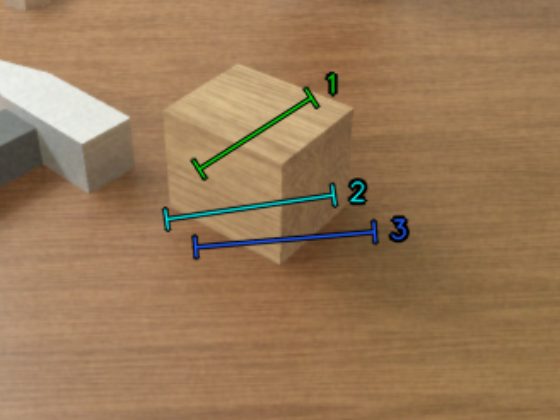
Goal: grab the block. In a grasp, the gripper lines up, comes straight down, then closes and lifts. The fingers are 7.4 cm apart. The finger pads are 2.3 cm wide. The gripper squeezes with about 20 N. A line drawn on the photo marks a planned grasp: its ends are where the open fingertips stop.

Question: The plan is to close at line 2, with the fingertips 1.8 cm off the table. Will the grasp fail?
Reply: Yes.
